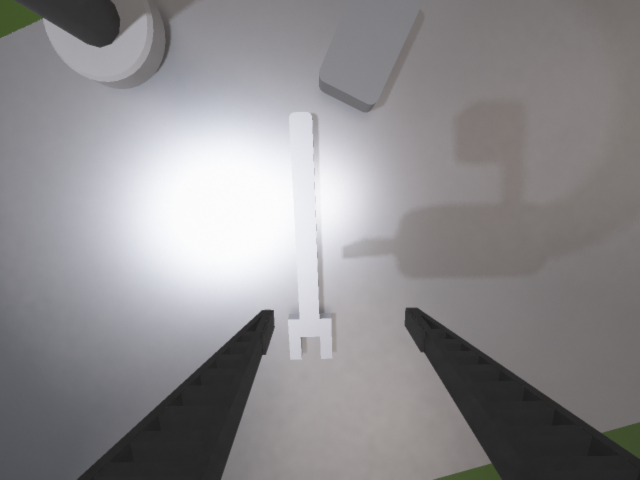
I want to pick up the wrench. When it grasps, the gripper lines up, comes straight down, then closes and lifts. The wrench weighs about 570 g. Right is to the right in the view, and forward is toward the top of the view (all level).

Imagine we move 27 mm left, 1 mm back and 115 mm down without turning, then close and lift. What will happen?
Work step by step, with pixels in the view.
Open fingertips: (267, 262) and (341, 261)
Their height above the table: 8 mm
Way in: clear.
The fingers overlap it by 4 mm from their tips.
Width at the pads: 20 mm
Once gripped, the pads press on it head-on.
Weight: about 570 g
Center of mass: (307, 257), 4 mm horizontally from the middle of where it's gripped
The pads can hold that.
Answer: It's held firmly, and lifts cleanly.
